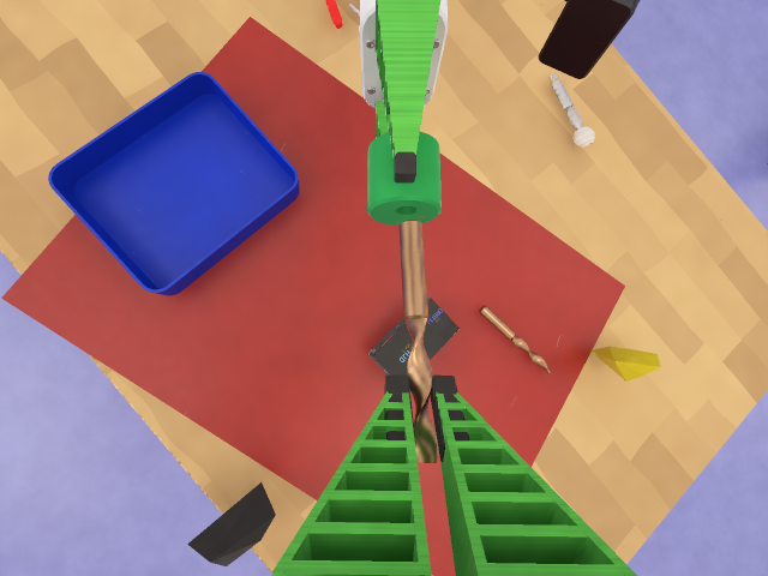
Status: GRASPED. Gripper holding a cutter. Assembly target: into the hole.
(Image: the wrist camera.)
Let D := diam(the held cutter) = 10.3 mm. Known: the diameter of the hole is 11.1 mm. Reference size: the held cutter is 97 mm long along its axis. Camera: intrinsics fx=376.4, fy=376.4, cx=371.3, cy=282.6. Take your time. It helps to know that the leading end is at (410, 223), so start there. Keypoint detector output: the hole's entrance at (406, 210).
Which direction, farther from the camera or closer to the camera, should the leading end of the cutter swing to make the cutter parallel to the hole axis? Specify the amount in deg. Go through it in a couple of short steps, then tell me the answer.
If it were straight, the cutter would be seen about 70° from end-on
It's seen about 64° from end-on
Its rear end leans 70 - 64 = 6° closer to the camera, so its leading end points farther from the camera
Answer: 6° closer

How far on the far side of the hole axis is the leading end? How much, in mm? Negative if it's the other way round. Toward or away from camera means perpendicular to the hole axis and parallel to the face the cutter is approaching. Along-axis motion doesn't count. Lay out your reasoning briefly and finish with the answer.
Leading end at (410, 223), hole at (406, 210)
Gap along the axis ≈ 12.2 mm
Pushed straight in, it lands at (410, 198)
Its miss has a component of 12.2 px closer to the camera
Scale that way ≈ 0.84 px/mm
Offset = 12.2 / 0.84 = 14.5 mm
Answer: -14.5

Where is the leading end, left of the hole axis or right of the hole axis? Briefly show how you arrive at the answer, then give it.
Leading end at (410, 223), hole at (406, 210)
Gap along the axis ≈ 12.2 mm
Pushed straight in, it lands at (410, 198)
Its miss has a component of 3.4 px right
Scale that way ≈ 2.12 px/mm
Offset = 3.4 / 2.12 = 1.6 mm
Answer: Right

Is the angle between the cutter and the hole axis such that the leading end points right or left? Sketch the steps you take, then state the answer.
Leading end at (410, 223)
50 mm back along its center line: (417, 334)
If it were straight, that would be at (411, 336)
The difference has a component of 5.5 px right
At about 2.42 px/mm, that's 5.5 / 2.42 = 2.3 mm
Its rear end leans asin(2.3 / 50) = 3° that way, so its leading end points left
Answer: Left

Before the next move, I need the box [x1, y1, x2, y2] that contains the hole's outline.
[395, 206, 418, 214]

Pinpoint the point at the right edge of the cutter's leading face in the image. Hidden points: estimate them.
(419, 223)

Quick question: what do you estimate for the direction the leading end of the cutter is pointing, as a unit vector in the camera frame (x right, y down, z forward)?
[-0.03, -0.95, 0.30]

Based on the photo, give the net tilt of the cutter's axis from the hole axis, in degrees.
6
